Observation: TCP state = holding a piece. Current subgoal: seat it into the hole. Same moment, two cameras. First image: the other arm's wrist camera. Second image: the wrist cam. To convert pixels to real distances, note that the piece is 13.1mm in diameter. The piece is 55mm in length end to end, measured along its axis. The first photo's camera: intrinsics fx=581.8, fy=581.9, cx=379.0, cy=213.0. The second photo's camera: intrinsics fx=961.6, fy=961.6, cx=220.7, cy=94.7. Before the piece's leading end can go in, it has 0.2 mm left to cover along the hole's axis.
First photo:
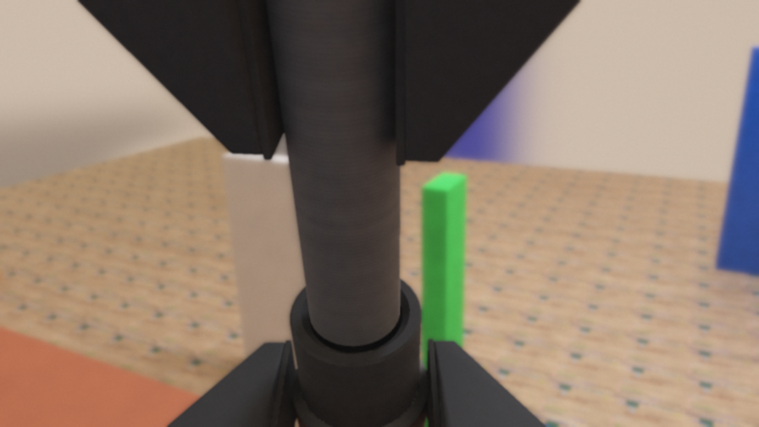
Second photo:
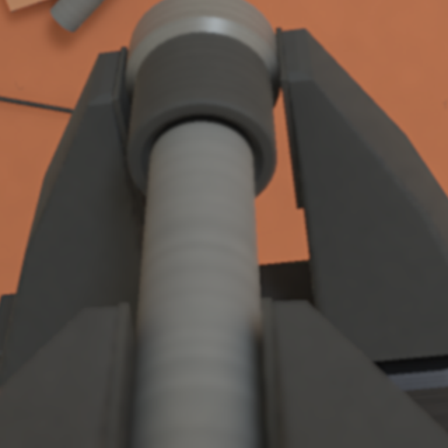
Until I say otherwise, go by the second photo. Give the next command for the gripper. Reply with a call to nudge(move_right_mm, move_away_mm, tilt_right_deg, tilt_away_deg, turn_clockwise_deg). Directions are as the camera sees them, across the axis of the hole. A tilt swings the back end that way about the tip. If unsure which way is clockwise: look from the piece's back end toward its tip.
nudge(0.1, 0.0, 0, 0, 0)
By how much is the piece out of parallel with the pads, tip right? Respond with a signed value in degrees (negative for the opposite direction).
0
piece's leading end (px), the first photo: [354, 309]
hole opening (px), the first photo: [355, 310]
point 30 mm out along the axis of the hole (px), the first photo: [343, 130]
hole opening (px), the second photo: [202, 161]
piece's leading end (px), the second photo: [201, 163]
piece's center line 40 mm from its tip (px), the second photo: [197, 436]
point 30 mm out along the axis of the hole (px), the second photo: [199, 349]
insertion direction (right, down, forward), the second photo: [-0.01, -0.58, 0.81]
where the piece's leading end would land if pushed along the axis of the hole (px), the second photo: [201, 162]
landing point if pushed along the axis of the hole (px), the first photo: [354, 310]
